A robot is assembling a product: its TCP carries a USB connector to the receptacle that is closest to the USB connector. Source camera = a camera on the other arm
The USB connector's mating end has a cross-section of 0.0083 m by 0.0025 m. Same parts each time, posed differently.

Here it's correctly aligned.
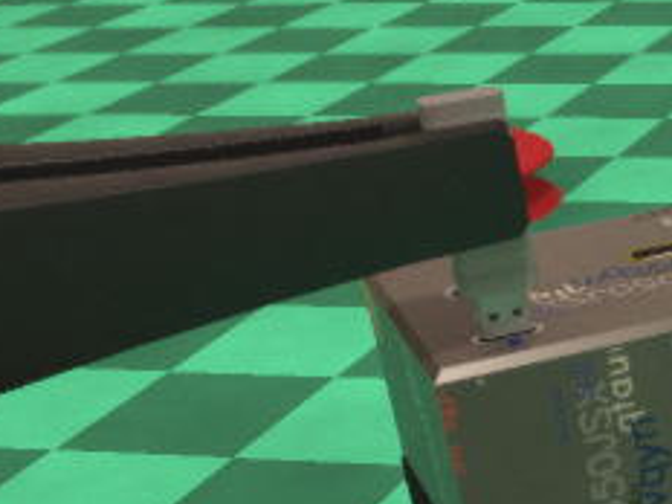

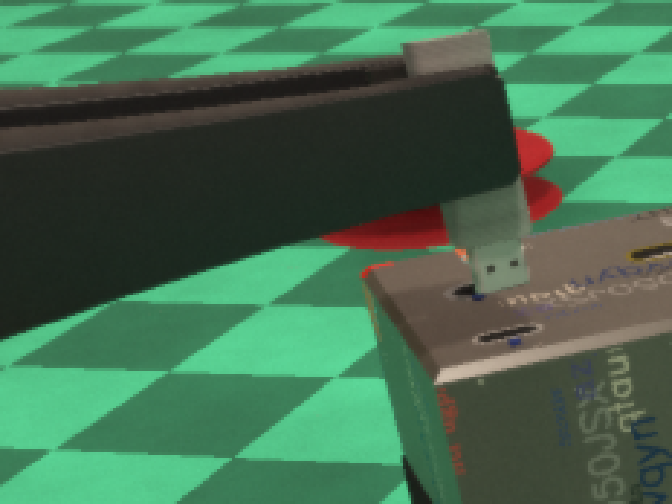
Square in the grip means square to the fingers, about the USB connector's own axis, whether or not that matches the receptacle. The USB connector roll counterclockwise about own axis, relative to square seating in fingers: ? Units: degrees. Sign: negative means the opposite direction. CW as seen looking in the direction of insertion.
11
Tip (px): [504, 288]
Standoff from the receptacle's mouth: 8.4 mm

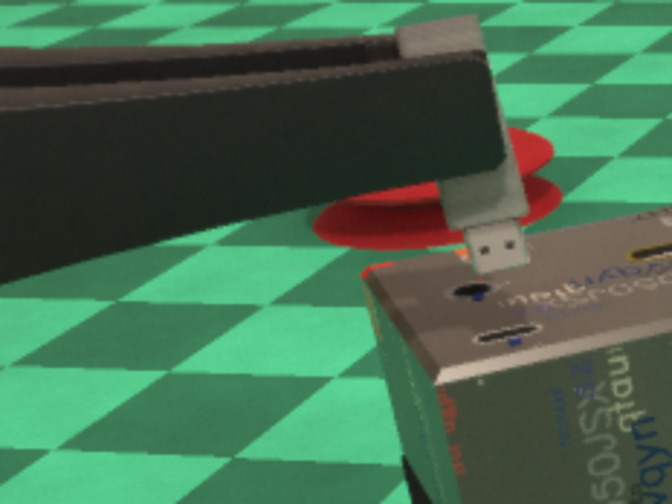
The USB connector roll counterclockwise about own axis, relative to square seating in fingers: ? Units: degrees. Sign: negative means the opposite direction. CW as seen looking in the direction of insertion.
1
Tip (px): [503, 270]
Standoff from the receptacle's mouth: 10.2 mm
